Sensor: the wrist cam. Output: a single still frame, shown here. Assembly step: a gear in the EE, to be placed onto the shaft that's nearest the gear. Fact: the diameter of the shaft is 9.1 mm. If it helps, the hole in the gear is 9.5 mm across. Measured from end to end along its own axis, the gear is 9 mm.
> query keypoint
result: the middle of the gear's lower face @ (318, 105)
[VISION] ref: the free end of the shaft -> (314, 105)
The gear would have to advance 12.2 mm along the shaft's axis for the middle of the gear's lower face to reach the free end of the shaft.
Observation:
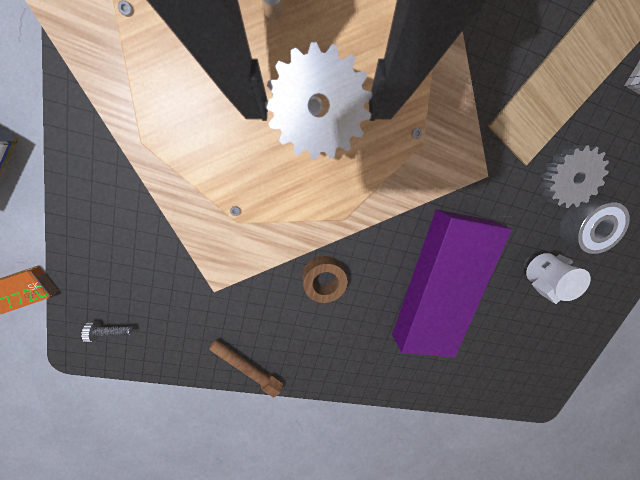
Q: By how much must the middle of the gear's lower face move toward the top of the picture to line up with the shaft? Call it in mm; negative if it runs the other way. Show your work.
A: Leading end at (318, 105), shaft at (314, 105)
Gap along the axis ≈ 12.2 mm
Pushed straight on, it lands at (316, 107)
Its miss has a component of 2.1 px toward the bottom of the picture
Scale that way ≈ 2.2 px/mm
Offset = 2.1 / 2.2 = 1.0 mm
Answer: 1.0
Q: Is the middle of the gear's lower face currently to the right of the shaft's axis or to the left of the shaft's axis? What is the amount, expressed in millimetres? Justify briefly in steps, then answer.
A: Leading end at (318, 105), shaft at (314, 105)
Gap along the axis ≈ 12.2 mm
Pushed straight on, it lands at (316, 107)
Its miss has a component of 2.2 px to the right
Scale that way ≈ 2.01 px/mm
Offset = 2.2 / 2.01 = 1.1 mm
Answer: 1.1 mm right
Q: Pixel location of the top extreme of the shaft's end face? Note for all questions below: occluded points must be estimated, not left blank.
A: (313, 98)
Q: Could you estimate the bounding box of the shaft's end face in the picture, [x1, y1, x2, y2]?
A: [307, 98, 320, 112]
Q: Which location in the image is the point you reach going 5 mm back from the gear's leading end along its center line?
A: (318, 105)
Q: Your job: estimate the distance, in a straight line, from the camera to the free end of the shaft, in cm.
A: 15.3 cm
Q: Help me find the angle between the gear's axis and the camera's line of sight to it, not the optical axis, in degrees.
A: 1
